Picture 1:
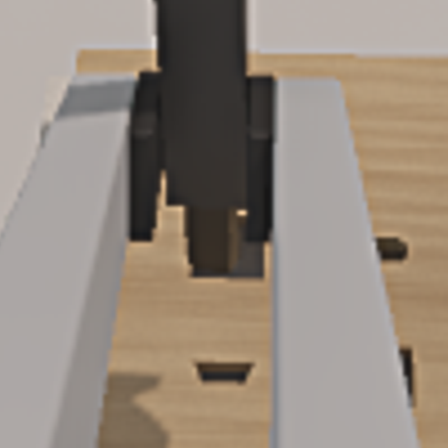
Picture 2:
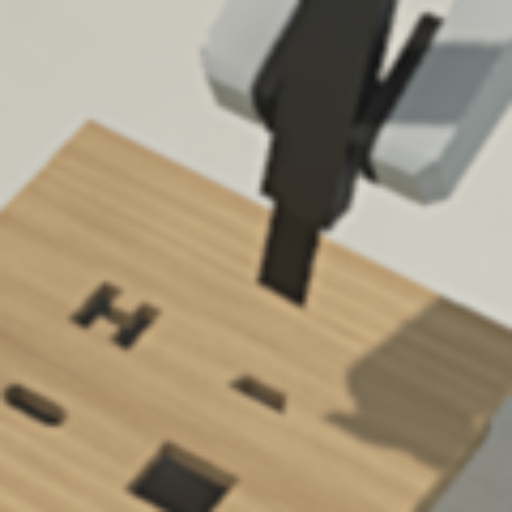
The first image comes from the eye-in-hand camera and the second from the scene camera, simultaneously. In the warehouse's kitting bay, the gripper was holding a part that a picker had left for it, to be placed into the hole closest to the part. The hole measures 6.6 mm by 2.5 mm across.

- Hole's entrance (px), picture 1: (223, 372)
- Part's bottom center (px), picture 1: (211, 264)
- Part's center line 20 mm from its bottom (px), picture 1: (207, 147)
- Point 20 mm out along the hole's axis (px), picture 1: (222, 275)
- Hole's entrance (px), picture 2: (261, 391)
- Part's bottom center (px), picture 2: (284, 291)
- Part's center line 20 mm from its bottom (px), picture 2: (315, 152)
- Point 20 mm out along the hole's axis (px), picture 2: (290, 254)
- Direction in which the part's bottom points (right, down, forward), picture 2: [-0.02, 0.69, 0.73]
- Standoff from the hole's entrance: 17.7 mm
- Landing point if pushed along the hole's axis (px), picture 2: (259, 412)
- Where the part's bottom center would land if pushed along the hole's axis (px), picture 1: (212, 350)
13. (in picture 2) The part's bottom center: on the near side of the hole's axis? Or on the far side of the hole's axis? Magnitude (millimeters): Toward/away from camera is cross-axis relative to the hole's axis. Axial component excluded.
Near side, 2.9 mm
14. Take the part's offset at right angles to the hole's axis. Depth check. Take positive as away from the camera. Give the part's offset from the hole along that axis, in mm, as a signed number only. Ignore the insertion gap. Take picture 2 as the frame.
-2.9
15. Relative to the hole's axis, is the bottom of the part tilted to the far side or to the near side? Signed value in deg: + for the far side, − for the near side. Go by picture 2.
2
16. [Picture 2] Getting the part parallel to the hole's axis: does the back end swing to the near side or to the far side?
Far side
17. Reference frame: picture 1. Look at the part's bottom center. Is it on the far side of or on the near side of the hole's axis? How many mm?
Far side, 2.7 mm
